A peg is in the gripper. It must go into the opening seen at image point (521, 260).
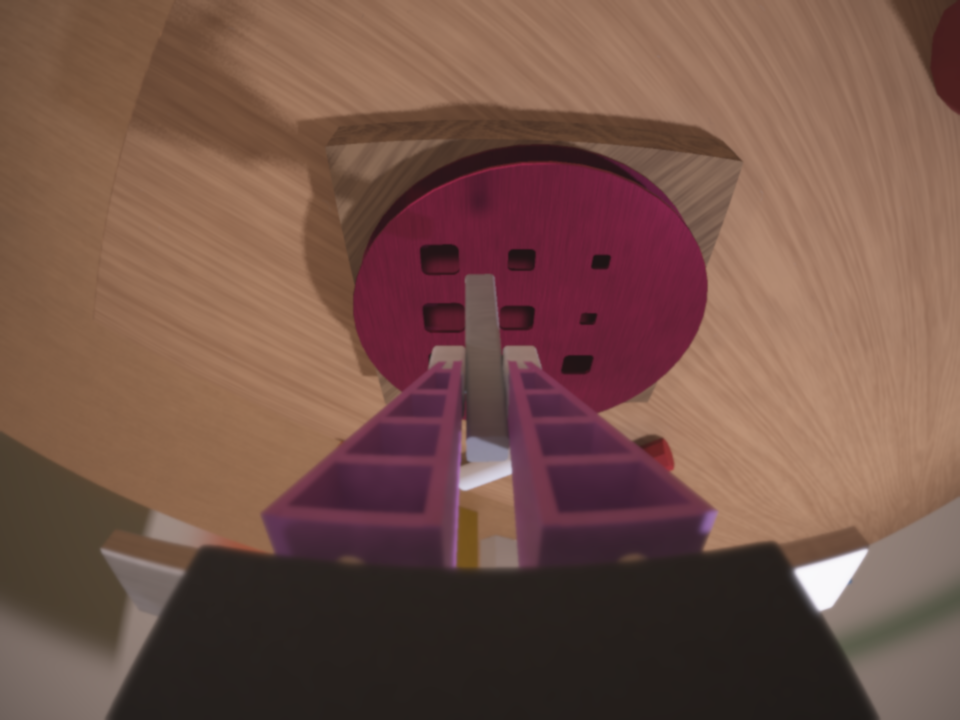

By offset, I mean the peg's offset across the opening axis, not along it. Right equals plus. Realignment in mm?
17.3 mm

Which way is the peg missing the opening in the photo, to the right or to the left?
It's missing it to the left.

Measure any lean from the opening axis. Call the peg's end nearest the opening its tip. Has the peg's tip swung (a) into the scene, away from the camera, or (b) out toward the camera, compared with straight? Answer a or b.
a

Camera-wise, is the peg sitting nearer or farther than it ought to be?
nearer

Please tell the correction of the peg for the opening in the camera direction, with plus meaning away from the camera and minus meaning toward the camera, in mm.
+12.0 mm

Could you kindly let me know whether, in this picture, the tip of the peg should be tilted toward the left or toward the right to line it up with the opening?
The tip should be tilted toward the right.

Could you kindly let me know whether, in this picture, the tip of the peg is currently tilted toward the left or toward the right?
The tip is tilted toward the left.
